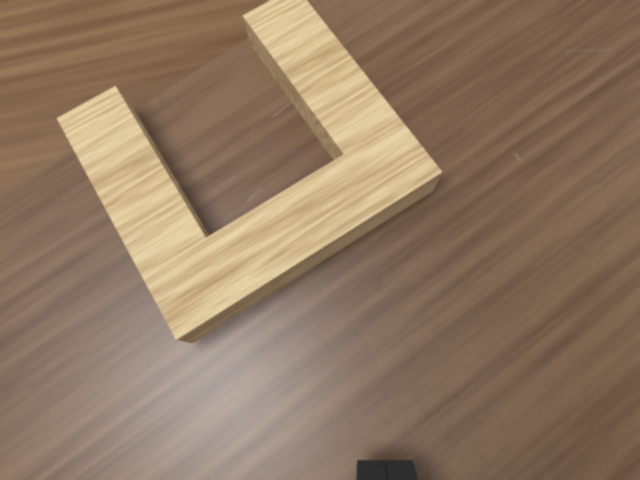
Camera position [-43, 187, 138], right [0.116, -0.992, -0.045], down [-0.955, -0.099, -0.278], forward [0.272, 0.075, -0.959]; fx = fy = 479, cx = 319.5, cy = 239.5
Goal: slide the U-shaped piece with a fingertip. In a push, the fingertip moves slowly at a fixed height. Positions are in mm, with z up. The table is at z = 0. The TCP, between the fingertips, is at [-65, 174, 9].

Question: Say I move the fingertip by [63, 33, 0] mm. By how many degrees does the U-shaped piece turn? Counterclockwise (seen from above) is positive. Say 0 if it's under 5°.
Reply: 0

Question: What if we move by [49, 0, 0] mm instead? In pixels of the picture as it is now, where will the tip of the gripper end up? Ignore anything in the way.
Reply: [399, 277]
